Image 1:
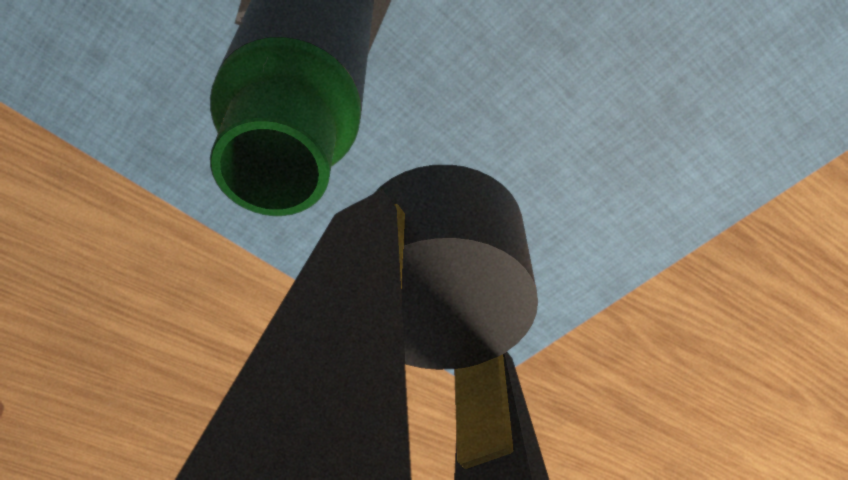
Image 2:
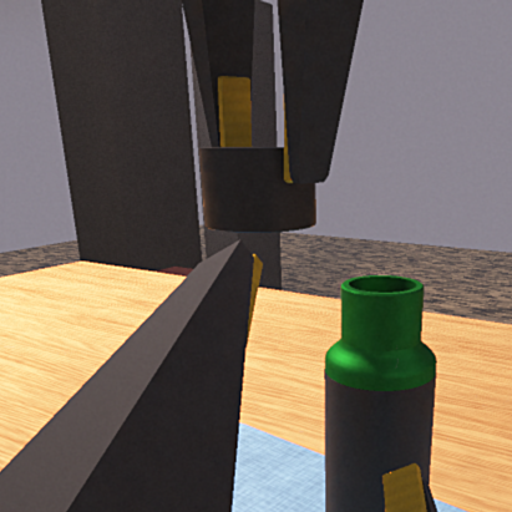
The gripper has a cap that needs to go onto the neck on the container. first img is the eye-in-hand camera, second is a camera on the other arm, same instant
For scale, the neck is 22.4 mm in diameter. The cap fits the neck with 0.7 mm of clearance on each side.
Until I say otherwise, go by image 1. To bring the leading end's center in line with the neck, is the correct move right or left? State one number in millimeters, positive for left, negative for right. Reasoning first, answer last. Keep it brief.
Leading end at (441, 231), neck at (269, 171)
Gap along the axis ≈ 16.0 mm
Pushed straight on, it lands at (438, 178)
Its miss has a component of 168.3 px right
Scale that way ≈ 5.3 px/mm
Offset = 168.3 / 5.3 = 31.8 mm
Answer: 31.8
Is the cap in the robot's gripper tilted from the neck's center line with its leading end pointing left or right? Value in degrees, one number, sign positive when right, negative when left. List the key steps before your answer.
Leading end at (441, 231)
10 mm back along its center line: (443, 270)
If it were straight, that would be at (443, 270)
The difference has a component of 0.0 px right
At about 6.09 px/mm, that's 0.0 / 6.09 = 0.0 mm
Its back end leans asin(0.0 / 10) = 0° that way
Answer: 0
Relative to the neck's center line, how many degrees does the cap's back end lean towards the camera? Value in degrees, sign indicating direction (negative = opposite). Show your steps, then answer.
If it were straight, the cap would be seen about 39° from end-on
It's seen about 39° from end-on
Its back end leans 39 - 39 = 0°
Answer: 0
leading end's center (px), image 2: (261, 224)
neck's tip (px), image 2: (382, 284)
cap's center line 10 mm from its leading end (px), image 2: (259, 184)
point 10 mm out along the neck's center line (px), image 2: (383, 247)
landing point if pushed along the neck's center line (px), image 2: (263, 285)
